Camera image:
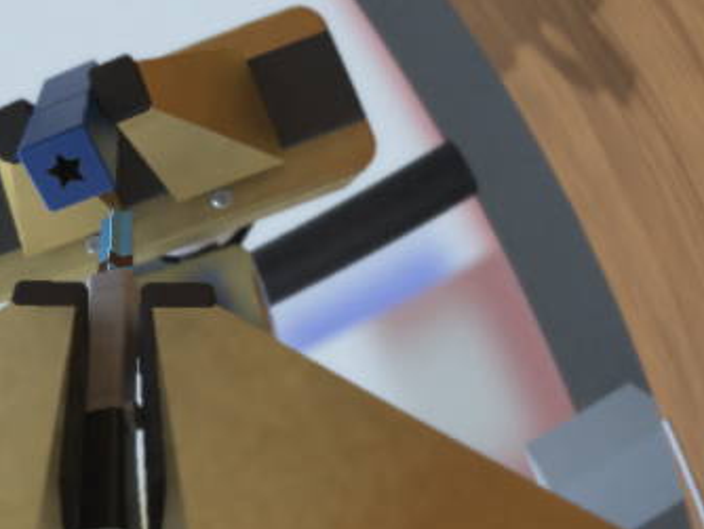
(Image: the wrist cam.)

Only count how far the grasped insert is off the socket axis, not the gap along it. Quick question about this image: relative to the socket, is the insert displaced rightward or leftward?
It's displaced rightward.

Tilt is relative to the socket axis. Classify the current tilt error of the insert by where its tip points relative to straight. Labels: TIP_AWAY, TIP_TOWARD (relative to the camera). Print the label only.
TIP_TOWARD

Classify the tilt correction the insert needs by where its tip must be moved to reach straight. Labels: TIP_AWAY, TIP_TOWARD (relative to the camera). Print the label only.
TIP_AWAY
